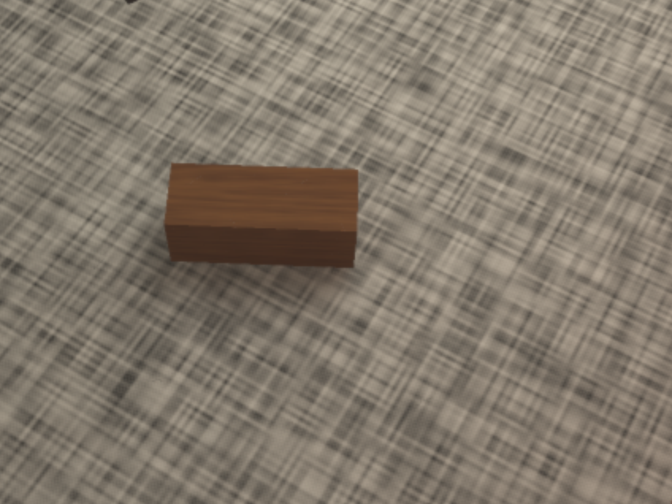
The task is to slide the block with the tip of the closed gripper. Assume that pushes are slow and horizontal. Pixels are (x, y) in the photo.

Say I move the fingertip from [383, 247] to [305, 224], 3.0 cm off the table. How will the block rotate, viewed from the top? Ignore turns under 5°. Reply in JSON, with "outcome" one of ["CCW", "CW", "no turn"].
{"outcome": "no turn"}
